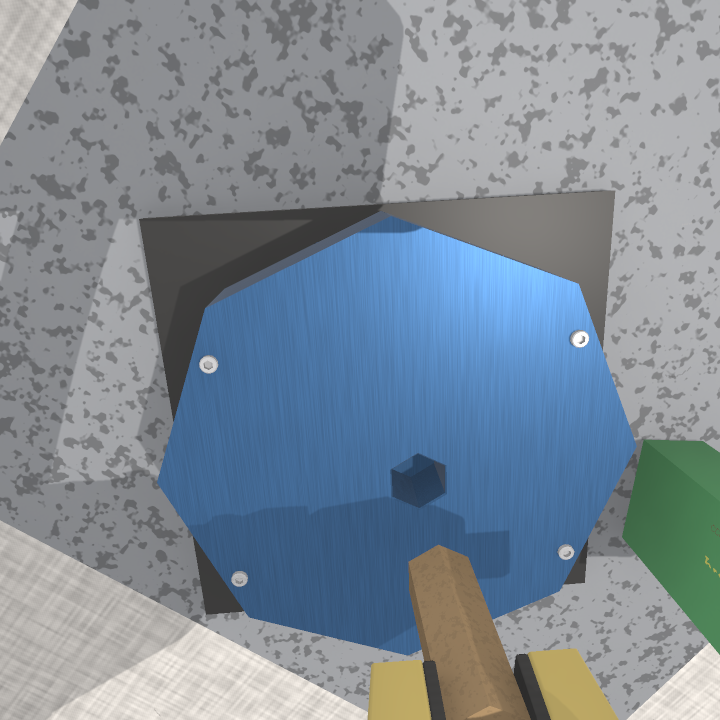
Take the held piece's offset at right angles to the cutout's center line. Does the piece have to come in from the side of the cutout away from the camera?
Yes

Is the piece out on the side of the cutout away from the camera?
Yes
